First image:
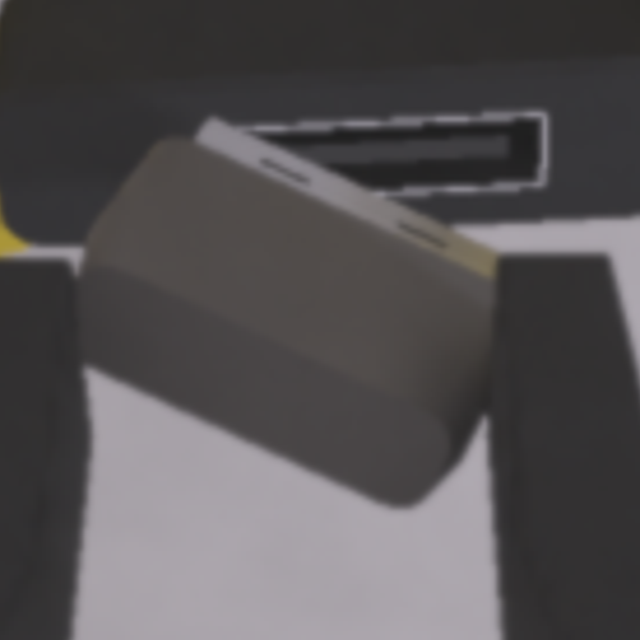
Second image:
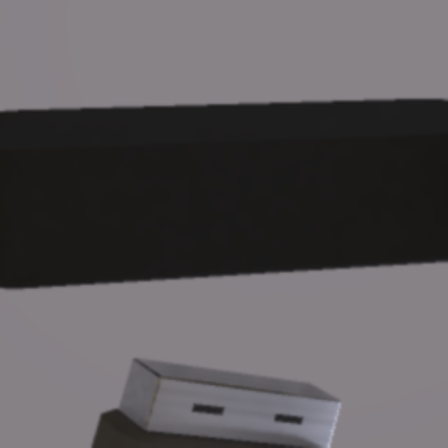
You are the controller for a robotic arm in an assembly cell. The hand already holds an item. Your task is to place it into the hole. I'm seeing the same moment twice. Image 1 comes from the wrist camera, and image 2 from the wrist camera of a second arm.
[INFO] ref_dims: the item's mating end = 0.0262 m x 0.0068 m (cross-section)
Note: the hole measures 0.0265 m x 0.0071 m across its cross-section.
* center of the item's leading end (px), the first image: [348, 221]
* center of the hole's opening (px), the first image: [385, 157]
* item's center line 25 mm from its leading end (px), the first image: [255, 385]
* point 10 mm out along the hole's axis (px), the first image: [393, 235]
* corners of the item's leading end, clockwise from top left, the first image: [210, 115], [517, 257], [484, 325], [184, 186]
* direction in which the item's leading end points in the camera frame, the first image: [0.26, -0.52, 0.82]
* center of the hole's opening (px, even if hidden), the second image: [265, 248]
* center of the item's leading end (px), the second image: [240, 379]
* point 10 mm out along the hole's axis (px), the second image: [263, 326]
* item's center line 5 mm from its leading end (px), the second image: [229, 421]
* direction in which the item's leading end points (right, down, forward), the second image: [0.27, -0.96, 0.12]
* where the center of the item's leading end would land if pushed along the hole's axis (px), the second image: [243, 266]
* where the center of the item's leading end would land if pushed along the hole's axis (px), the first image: [340, 111]

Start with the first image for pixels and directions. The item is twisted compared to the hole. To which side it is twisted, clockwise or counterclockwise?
Clockwise

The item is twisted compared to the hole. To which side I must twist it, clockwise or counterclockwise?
Counterclockwise

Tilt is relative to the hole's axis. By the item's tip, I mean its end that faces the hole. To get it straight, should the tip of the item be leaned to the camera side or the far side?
Lean it 13.5° to the camera side.

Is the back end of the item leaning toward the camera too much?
Yes

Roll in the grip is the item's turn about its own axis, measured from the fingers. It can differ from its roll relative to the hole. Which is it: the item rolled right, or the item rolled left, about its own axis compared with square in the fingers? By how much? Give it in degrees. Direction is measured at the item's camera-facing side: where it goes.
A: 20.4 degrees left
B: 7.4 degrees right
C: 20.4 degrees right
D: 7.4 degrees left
C

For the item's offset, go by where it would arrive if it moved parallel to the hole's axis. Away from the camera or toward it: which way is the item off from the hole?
toward

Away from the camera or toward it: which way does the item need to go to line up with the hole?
away

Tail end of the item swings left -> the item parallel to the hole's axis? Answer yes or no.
no

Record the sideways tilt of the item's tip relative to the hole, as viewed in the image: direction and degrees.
Right, 16.9°
